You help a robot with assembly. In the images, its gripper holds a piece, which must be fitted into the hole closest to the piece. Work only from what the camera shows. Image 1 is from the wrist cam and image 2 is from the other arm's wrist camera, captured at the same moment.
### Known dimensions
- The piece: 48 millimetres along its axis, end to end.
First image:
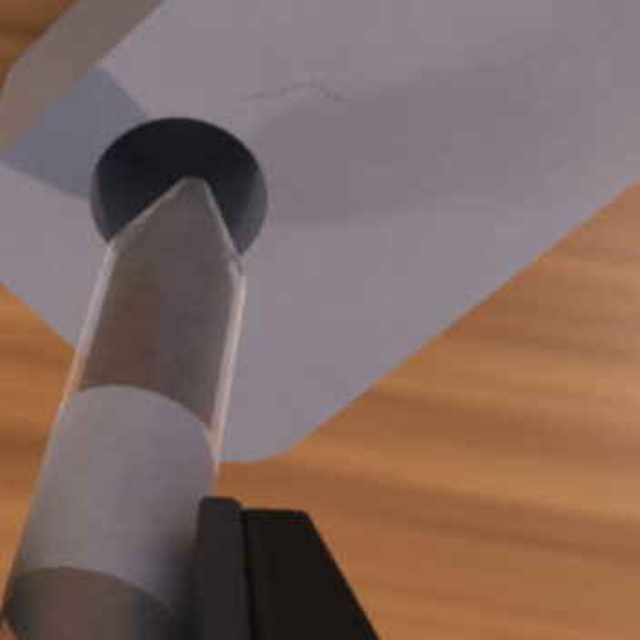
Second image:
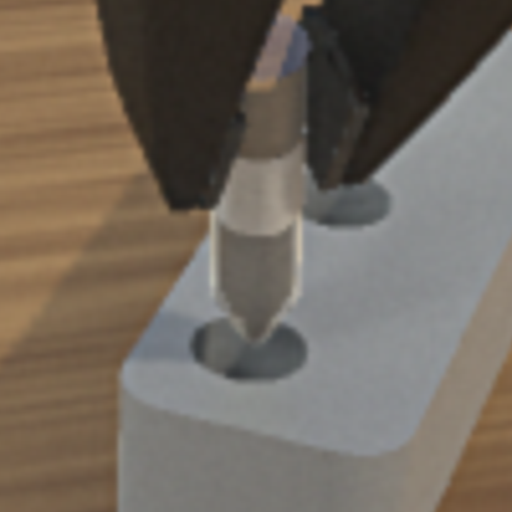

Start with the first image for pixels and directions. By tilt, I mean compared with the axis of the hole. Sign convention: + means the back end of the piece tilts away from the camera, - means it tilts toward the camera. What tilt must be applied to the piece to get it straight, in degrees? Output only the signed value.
-14
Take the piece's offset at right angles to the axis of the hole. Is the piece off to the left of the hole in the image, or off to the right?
It's off to the right.
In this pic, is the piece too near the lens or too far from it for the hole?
Too near
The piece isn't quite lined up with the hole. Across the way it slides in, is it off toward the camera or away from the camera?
toward
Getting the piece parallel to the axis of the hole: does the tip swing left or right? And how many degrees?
left, 10°
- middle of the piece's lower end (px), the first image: [193, 189]
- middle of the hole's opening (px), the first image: [177, 198]
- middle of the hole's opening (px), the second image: [249, 348]
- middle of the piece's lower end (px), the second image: [254, 337]
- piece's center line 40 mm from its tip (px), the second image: [258, 97]
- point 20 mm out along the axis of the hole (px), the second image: [259, 200]
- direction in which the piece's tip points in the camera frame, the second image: [-0.09, 0.52, 0.85]
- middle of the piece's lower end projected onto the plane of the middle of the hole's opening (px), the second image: [254, 341]
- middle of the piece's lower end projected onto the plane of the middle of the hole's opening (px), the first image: [193, 186]
